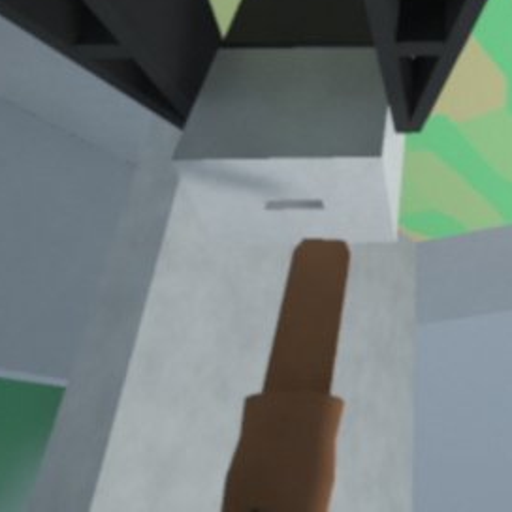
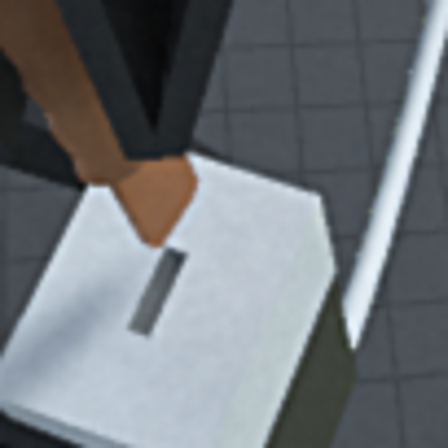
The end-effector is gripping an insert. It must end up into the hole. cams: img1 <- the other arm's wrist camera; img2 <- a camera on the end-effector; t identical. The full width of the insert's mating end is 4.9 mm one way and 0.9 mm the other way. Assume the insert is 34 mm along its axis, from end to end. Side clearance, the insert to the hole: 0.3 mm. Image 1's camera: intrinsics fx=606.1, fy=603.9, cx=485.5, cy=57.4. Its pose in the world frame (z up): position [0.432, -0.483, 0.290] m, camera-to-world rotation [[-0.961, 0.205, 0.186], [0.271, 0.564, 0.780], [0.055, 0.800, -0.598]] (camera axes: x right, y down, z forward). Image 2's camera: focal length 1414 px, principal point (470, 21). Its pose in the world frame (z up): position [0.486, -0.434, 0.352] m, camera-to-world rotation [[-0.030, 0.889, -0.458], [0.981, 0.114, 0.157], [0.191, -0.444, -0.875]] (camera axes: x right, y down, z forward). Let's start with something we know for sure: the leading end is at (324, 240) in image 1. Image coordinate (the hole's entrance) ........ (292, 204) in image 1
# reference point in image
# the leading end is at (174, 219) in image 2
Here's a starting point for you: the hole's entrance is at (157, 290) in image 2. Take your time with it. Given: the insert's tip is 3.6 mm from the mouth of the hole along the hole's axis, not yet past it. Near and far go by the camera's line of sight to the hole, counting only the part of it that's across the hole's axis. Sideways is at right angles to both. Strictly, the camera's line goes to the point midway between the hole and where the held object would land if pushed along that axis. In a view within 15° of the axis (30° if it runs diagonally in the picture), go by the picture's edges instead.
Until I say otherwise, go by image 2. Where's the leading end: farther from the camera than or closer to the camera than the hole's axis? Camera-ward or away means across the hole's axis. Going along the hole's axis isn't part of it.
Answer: farther
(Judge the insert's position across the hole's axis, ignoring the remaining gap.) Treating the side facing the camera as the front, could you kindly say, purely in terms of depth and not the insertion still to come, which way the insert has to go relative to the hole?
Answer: Toward the front
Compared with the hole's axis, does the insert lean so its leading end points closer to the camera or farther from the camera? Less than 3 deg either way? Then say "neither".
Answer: neither
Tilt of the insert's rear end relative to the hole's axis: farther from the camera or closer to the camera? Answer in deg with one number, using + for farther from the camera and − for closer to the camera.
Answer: +1
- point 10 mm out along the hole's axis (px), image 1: (267, 311)
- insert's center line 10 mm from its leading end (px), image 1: (303, 357)
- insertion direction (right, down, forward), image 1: [-0.03, -0.68, 0.73]
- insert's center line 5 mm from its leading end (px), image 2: (158, 186)
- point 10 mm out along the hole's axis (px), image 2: (124, 232)
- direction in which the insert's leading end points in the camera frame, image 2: [0.00, 0.49, 0.87]
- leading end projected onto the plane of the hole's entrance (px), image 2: (184, 240)
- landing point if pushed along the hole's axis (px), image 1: (331, 205)
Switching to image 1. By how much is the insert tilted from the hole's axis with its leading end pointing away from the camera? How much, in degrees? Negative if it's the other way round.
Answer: +1
